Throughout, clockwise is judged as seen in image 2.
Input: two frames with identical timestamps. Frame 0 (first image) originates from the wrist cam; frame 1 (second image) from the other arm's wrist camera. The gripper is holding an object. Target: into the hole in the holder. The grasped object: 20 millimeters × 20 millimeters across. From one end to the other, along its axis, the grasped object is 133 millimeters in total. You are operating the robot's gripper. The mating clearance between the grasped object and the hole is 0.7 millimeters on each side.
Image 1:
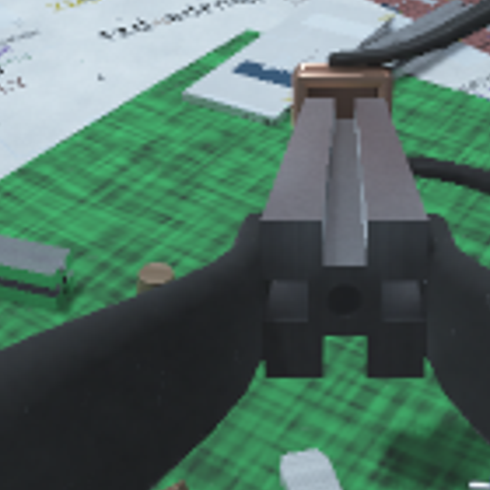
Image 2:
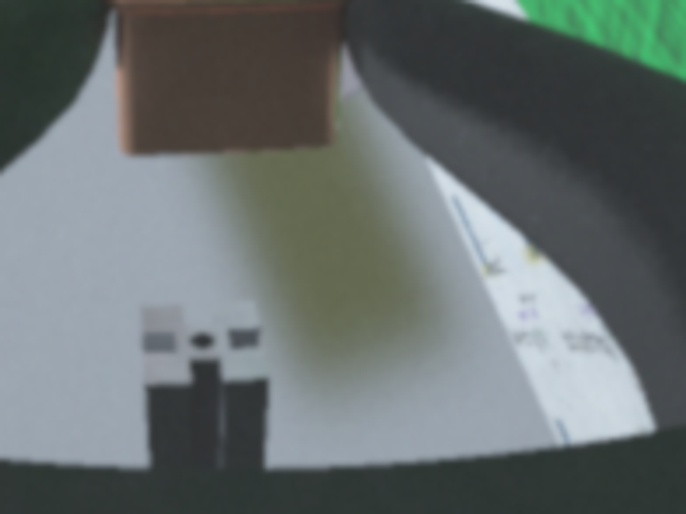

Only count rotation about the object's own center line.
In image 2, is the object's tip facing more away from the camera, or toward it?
Toward

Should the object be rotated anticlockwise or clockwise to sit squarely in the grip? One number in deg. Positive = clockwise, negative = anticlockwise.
0.0

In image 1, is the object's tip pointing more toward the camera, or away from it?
Away
